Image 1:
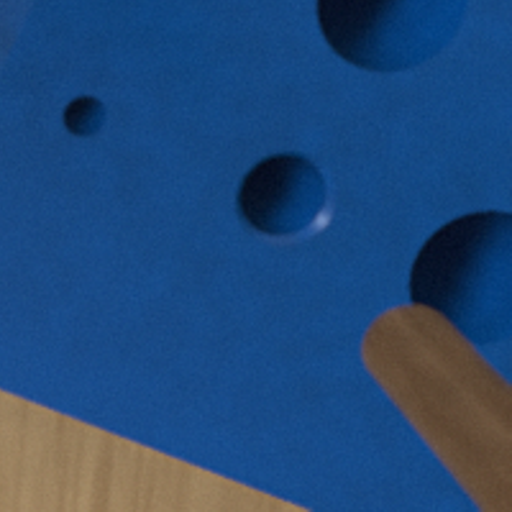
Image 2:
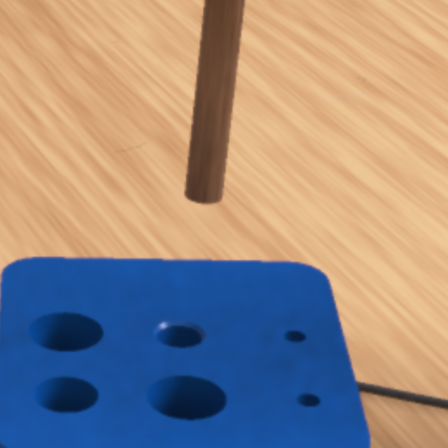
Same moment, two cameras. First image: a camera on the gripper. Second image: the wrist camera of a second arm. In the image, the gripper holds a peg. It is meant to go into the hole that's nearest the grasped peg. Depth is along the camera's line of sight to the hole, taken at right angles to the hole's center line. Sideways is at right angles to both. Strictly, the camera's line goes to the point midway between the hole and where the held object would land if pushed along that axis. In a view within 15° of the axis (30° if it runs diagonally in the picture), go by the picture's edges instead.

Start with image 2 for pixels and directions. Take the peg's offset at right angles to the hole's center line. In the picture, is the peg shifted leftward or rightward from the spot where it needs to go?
It's shifted rightward.
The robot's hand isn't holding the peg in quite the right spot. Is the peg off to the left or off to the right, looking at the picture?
It's off to the right.
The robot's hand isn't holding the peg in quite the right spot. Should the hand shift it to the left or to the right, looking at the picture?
It should shift it to the left.
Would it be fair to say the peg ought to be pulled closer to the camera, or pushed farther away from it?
pulled
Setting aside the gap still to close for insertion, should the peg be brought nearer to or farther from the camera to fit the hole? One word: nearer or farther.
nearer
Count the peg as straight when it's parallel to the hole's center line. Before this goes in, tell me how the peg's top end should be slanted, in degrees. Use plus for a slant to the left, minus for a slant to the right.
+2°
